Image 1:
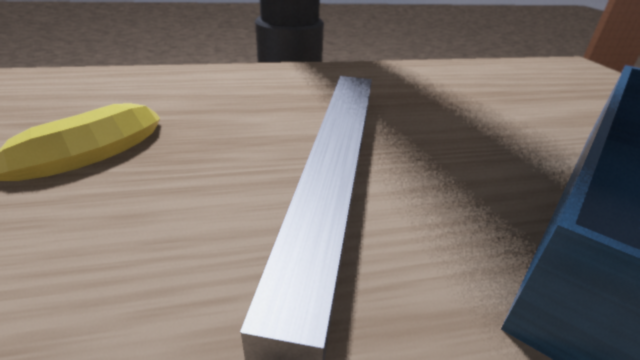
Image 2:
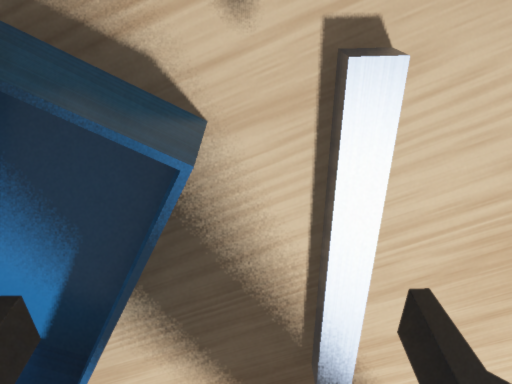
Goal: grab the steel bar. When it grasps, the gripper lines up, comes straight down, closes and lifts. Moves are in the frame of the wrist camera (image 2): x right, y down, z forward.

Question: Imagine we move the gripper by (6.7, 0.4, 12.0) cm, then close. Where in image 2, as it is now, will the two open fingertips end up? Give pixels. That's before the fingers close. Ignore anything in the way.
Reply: (266, 256) and (433, 253)

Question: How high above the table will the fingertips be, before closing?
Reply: 1.3 cm

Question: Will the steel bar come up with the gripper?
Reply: Yes

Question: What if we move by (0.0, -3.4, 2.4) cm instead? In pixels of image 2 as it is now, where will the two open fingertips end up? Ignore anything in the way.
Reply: (76, 192) and (373, 187)

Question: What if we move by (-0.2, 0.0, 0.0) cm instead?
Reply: (23, 318) and (394, 311)

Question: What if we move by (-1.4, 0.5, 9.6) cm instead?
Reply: (116, 265) and (304, 262)

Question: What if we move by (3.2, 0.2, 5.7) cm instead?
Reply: (189, 276) and (424, 272)
